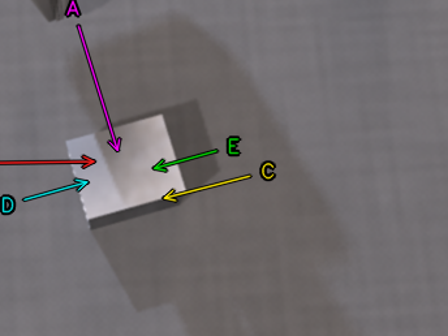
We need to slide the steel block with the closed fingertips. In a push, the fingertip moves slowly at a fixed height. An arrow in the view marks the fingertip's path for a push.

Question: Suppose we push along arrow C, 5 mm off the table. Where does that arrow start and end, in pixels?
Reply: From [250, 176] to [164, 198]

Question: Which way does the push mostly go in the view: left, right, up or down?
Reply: left

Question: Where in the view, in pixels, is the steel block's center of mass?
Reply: [124, 174]

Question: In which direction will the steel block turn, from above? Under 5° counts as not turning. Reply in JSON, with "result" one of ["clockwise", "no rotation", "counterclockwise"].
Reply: {"result": "clockwise"}
